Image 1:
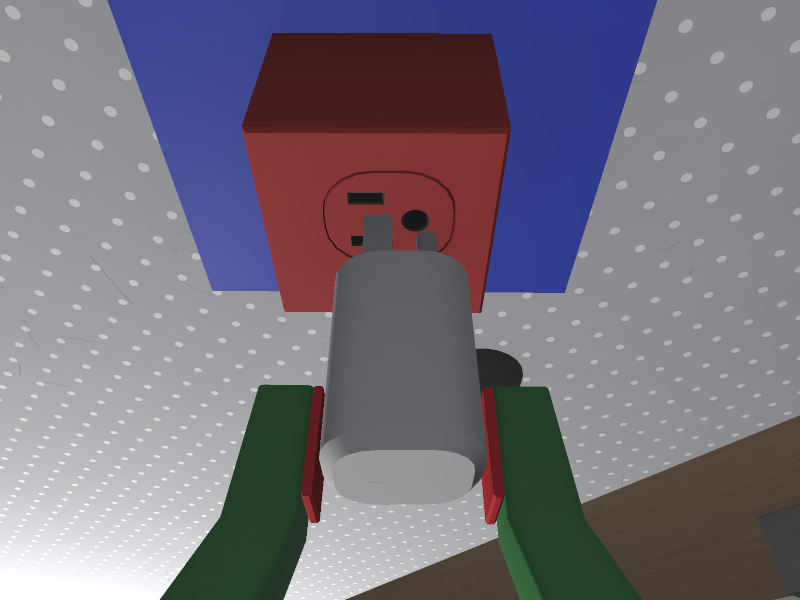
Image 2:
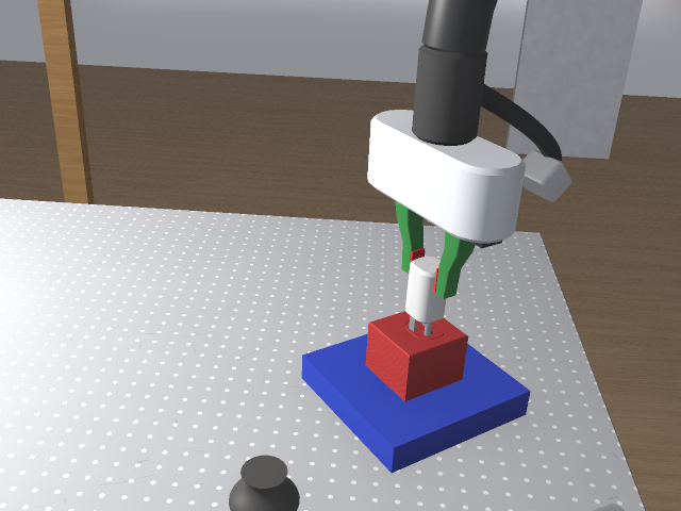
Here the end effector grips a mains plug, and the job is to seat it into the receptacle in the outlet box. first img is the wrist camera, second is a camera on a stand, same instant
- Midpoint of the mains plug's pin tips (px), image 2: (422,331)
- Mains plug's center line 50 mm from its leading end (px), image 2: (429,275)
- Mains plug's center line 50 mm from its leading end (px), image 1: (403,429)
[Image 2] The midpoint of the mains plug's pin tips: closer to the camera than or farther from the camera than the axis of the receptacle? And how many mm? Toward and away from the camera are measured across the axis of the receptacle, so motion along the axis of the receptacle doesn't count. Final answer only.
Closer, 5.0 mm
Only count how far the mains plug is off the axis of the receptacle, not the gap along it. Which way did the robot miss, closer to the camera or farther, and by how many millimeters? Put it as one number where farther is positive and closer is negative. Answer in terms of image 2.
-5.0 mm
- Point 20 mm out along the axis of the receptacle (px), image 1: (387,285)
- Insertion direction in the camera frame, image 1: [0.01, -0.75, 0.66]
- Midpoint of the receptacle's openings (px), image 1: (389,220)
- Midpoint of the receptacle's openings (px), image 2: (425,328)
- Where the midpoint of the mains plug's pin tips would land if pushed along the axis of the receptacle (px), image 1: (401,235)
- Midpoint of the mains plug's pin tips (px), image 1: (401,236)
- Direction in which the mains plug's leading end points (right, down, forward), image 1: [-0.01, -0.75, 0.66]
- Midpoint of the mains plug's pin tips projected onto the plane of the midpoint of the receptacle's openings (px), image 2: (422,331)
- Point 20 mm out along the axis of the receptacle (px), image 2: (427,306)
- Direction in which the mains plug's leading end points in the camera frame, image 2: [-0.04, 0.88, 0.48]
